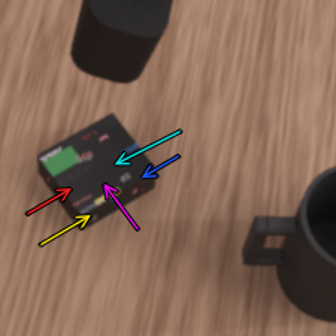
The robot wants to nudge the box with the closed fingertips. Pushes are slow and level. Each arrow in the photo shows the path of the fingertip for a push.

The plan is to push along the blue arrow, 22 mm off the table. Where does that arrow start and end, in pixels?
From (178, 156) to (143, 176)

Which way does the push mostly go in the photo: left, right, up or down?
left

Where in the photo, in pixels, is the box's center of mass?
(96, 171)

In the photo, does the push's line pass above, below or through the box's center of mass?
Below it

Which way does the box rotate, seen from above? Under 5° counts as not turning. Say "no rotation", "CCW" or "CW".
CW
